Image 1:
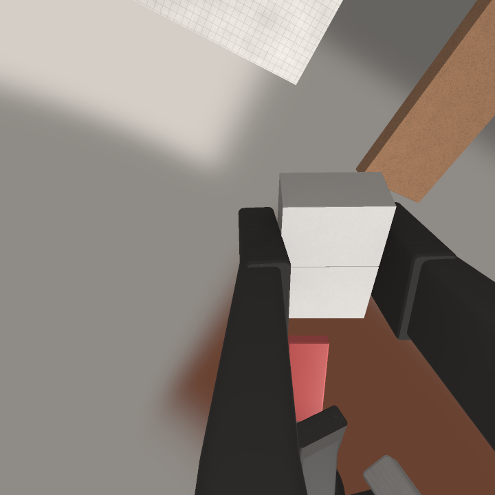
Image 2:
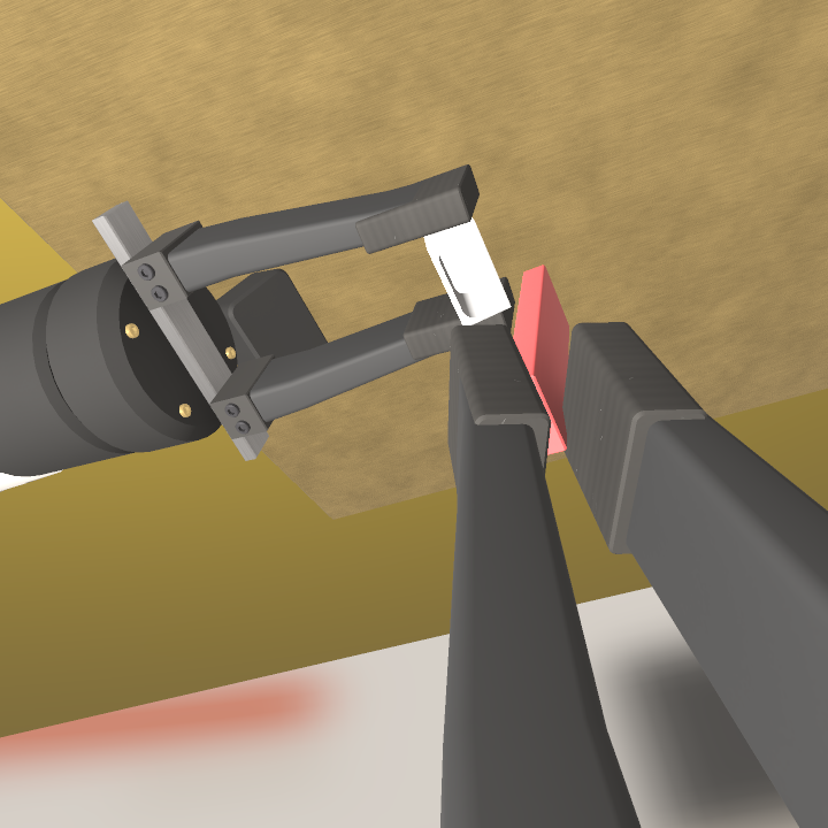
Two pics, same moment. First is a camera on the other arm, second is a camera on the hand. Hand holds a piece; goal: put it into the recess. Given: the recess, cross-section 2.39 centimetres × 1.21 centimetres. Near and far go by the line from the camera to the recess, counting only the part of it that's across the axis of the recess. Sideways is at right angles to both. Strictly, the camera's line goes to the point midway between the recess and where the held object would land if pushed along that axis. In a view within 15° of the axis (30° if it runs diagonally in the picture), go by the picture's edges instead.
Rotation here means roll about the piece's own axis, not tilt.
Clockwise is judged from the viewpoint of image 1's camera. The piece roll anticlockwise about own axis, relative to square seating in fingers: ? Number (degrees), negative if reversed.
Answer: -27
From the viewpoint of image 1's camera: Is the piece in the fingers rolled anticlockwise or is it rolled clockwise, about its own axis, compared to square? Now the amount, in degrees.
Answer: 27 deg clockwise
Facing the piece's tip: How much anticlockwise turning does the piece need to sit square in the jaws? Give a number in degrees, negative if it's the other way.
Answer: 27
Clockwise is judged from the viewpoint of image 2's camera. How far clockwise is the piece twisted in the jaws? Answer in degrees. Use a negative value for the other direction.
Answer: -27
